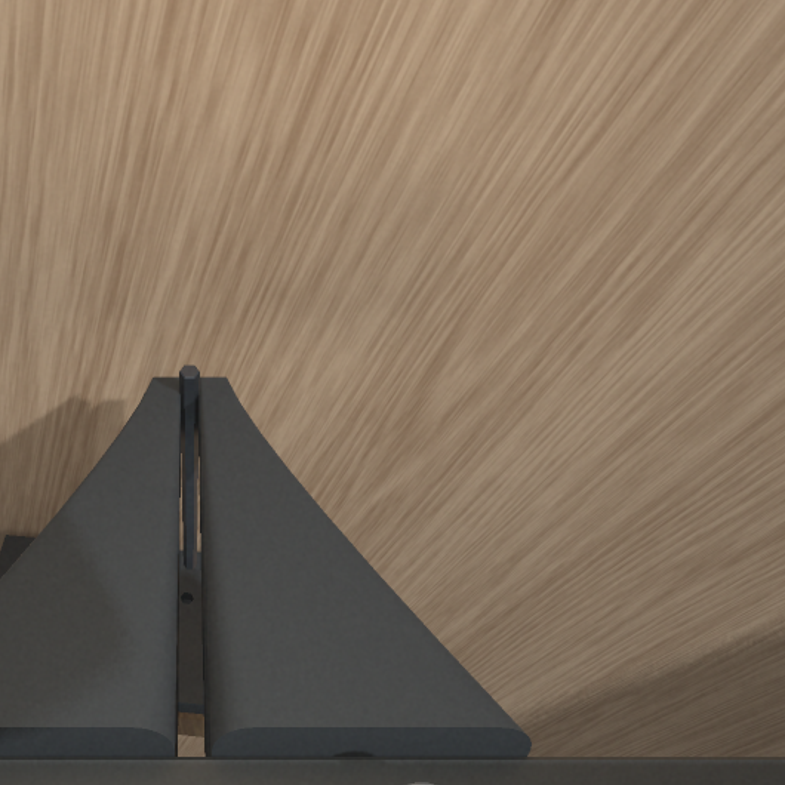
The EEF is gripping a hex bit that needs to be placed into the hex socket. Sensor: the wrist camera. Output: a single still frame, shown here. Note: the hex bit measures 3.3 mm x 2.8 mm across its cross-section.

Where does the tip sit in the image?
(190, 564)
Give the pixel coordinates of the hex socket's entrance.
(186, 598)
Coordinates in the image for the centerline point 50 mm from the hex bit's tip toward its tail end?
(189, 453)
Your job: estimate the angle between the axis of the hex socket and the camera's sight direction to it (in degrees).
28°
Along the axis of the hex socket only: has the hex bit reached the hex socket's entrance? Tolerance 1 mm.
no
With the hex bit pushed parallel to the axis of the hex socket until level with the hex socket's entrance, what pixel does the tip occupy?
(188, 620)
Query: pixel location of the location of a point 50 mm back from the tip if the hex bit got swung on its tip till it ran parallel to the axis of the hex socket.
(194, 428)
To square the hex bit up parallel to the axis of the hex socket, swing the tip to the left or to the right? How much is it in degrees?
left, 1°
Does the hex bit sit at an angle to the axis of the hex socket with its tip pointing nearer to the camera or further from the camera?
further
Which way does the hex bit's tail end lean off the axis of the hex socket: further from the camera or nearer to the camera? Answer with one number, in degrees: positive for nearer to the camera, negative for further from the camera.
+7
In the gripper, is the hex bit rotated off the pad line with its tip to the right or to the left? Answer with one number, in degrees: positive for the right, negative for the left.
0
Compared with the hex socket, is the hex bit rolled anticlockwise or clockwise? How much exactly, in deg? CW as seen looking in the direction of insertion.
Unclear from this view: probably between 7° clockwise and 24° anticlockwise. I'd look again from closer, or from another side.
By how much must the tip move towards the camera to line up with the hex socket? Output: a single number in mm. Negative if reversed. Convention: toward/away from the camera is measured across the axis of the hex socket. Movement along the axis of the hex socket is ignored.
-6.5
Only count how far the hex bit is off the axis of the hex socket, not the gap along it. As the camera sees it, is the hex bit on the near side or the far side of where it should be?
the near side
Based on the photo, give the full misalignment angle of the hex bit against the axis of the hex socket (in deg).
7°
